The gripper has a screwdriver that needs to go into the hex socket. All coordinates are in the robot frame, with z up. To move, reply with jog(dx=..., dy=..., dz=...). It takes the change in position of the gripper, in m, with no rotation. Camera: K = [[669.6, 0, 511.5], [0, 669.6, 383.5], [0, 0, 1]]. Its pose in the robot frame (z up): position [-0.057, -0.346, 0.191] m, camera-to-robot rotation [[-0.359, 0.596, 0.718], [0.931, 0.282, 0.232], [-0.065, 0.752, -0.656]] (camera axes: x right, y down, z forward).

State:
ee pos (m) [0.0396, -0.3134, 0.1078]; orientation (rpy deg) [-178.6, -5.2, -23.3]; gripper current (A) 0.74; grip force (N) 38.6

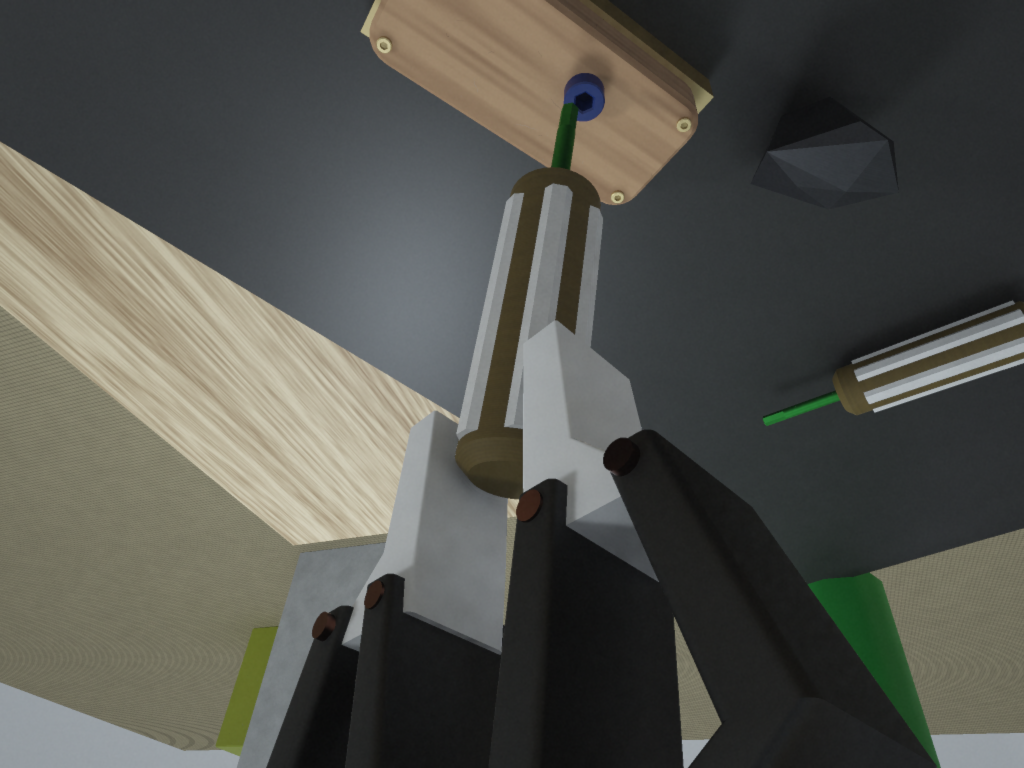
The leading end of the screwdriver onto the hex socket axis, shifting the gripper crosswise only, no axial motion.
jog(dx=0.0001, dy=0.0044, dz=0.0000)
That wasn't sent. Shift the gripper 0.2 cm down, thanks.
jog(dx=0.0000, dy=0.0000, dz=-0.0020)
